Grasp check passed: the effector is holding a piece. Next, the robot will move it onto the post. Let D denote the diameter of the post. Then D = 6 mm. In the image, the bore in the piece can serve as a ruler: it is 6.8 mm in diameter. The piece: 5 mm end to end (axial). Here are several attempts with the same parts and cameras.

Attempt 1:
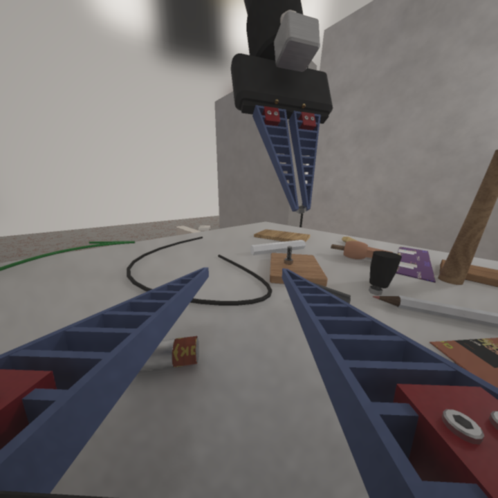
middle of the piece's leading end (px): (301, 211)

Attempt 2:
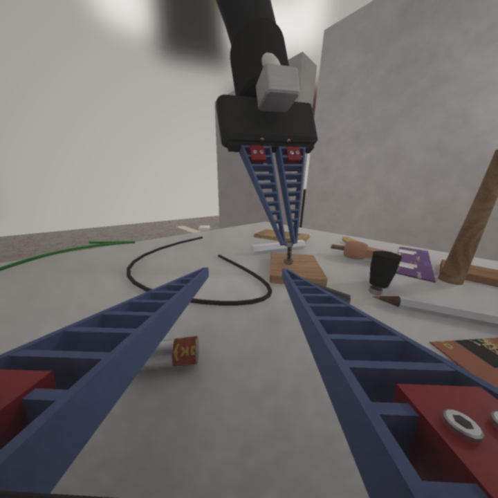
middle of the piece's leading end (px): (288, 245)

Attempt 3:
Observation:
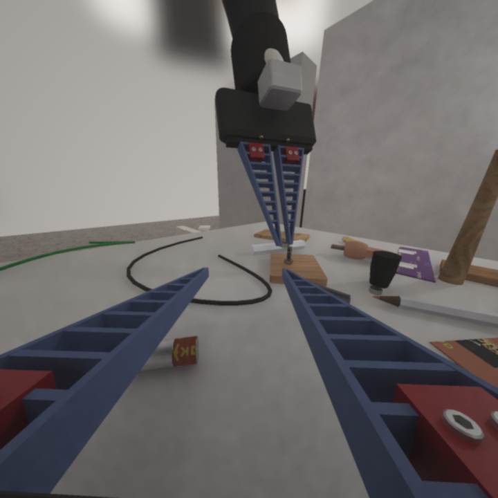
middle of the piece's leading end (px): (284, 246)

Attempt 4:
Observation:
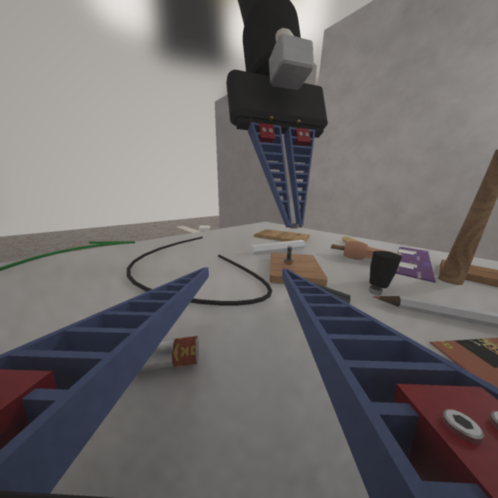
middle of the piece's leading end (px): (294, 228)

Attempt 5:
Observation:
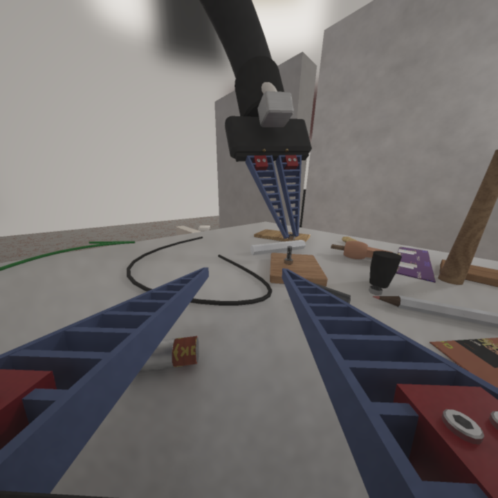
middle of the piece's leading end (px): (290, 238)

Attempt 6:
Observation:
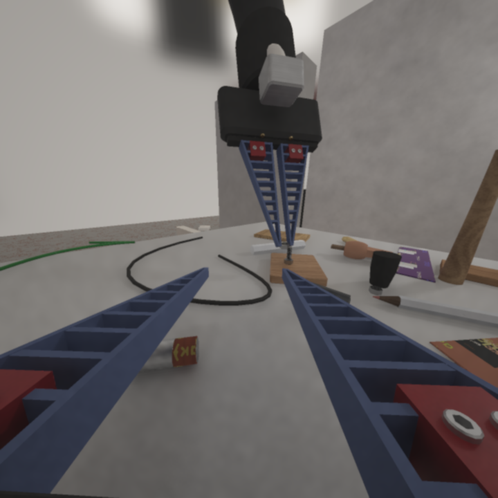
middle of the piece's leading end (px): (284, 247)
